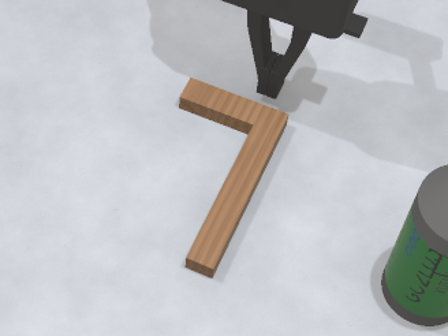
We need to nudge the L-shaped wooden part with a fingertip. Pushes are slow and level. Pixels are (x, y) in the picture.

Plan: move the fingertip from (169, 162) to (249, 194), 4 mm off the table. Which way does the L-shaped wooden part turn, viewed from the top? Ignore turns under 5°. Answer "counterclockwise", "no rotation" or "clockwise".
counterclockwise
